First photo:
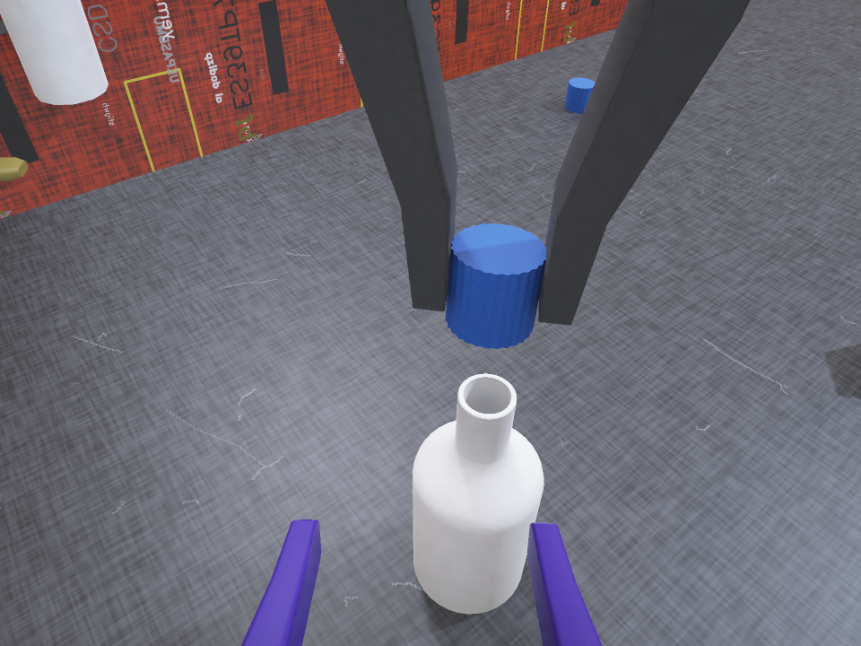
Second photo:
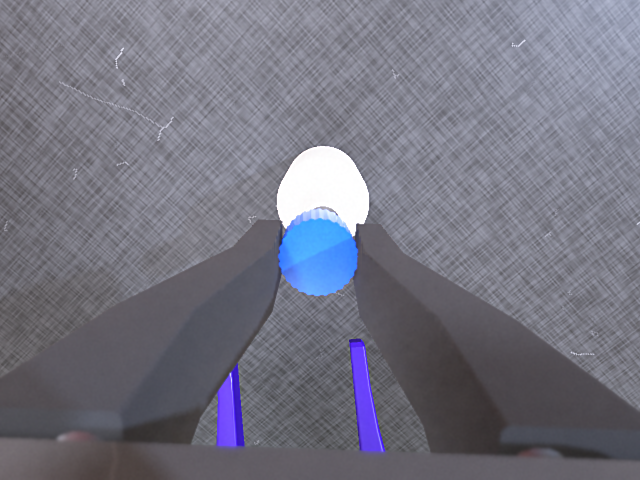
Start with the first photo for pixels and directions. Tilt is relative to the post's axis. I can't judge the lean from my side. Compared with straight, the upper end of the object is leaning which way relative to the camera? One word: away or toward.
away
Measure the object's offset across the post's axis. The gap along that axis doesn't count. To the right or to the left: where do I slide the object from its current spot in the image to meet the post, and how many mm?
To the right, 1 mm
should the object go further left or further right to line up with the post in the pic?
further right
